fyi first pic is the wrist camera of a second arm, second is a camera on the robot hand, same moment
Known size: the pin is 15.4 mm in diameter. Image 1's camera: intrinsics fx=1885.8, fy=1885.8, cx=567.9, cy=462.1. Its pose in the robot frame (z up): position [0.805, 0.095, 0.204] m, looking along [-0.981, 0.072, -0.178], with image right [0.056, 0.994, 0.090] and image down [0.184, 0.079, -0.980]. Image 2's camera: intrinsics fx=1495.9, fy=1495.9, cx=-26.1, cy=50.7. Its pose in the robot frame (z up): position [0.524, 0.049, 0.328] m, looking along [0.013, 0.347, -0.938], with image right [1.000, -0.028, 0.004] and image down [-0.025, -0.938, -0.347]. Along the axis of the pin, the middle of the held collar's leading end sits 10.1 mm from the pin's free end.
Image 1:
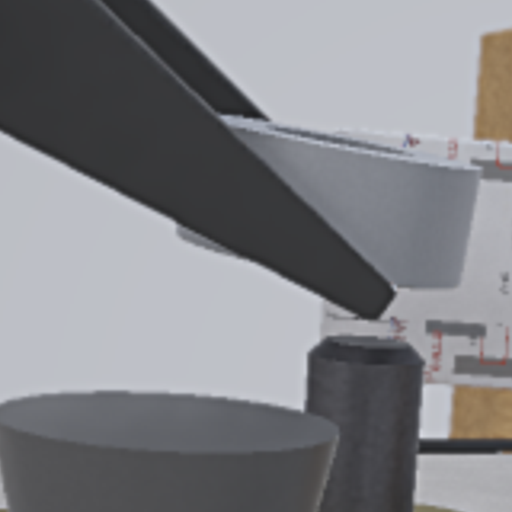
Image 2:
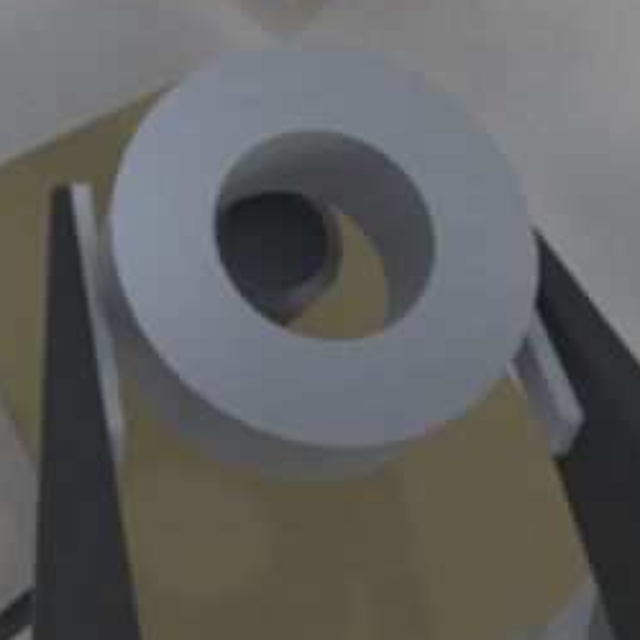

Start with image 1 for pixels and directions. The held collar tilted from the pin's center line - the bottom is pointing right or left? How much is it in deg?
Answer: Left, 6°
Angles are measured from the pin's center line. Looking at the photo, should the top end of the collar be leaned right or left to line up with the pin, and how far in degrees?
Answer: Left, 6°
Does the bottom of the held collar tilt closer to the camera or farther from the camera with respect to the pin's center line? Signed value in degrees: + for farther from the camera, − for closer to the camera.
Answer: 1
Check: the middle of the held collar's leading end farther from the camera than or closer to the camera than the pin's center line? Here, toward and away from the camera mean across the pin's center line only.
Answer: Farther
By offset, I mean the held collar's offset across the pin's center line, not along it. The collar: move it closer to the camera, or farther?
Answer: Closer
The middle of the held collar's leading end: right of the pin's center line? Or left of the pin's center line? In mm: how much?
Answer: Left, 7.0 mm
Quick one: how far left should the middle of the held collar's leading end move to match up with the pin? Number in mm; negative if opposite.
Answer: -7.0
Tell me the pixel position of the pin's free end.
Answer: (368, 341)
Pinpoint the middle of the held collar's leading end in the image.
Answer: (319, 259)
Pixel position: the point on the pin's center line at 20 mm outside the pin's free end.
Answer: (379, 188)
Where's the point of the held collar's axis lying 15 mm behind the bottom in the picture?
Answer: (339, 145)
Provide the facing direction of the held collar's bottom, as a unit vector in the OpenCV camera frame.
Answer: [-0.19, 0.96, 0.19]
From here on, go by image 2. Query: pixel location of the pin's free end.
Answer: (274, 237)
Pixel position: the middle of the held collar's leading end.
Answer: (287, 285)
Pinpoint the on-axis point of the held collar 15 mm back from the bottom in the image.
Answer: (322, 234)
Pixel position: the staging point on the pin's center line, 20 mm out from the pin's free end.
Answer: (315, 188)
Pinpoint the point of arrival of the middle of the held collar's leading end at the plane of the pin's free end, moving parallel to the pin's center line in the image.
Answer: (267, 304)
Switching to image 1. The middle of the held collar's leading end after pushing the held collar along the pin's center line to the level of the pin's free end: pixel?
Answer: (314, 335)
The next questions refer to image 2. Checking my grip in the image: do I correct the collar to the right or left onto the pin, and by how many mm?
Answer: Right, 1.2 mm
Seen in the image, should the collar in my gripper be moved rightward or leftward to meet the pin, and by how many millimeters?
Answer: Rightward, 1.2 mm
